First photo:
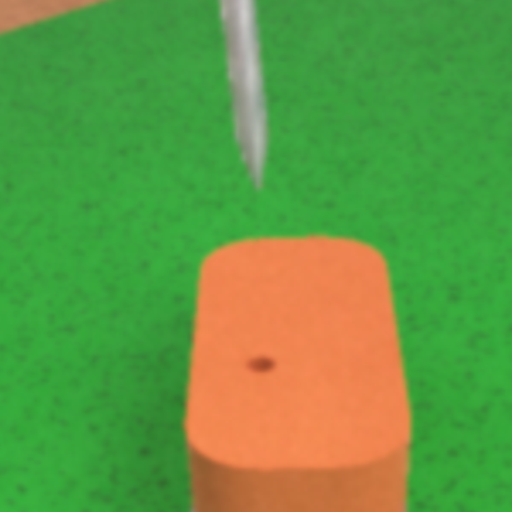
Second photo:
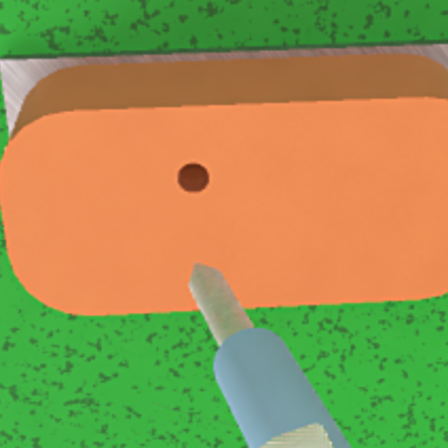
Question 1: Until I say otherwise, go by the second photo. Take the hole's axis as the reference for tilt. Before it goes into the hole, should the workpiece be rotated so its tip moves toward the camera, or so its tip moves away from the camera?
It should be rotated so its tip moves toward the camera.
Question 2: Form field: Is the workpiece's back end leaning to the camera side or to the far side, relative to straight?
The back end leans 5° to the camera side.
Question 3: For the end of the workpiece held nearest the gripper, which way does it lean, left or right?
right
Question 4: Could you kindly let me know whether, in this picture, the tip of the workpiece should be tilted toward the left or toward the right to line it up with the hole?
The tip should be tilted toward the right.
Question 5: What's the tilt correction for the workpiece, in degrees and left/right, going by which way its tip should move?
11° right
